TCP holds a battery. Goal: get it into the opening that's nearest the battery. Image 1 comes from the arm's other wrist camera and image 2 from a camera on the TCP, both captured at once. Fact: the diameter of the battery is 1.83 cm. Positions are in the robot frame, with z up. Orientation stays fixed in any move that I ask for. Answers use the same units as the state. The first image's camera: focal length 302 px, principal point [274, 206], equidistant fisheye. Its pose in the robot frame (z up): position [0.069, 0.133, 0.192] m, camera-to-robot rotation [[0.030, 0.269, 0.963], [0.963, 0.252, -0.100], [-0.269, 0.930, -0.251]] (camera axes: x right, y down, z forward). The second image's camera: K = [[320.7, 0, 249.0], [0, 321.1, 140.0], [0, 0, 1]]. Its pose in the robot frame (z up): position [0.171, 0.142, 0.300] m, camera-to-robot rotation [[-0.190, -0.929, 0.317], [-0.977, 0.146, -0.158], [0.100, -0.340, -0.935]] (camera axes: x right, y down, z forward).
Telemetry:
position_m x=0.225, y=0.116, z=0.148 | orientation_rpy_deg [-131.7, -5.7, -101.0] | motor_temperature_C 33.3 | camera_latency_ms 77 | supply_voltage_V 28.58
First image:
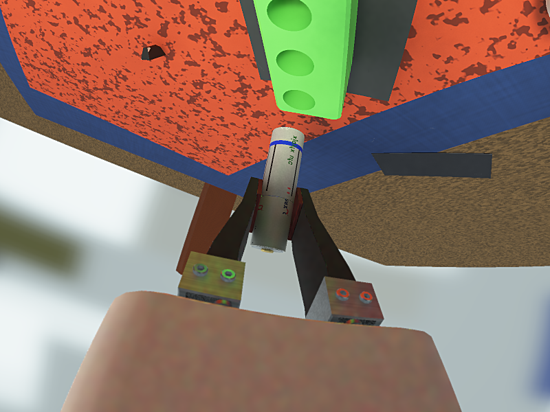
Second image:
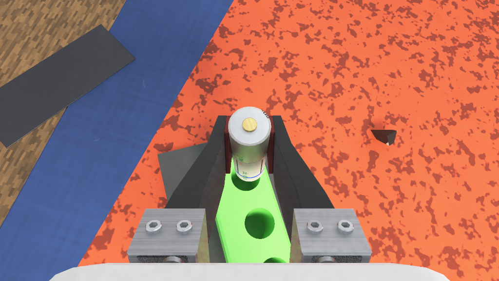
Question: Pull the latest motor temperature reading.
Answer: 33.3 C

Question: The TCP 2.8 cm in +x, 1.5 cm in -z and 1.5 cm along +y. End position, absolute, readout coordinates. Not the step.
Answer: x=0.253, y=0.131, z=0.133
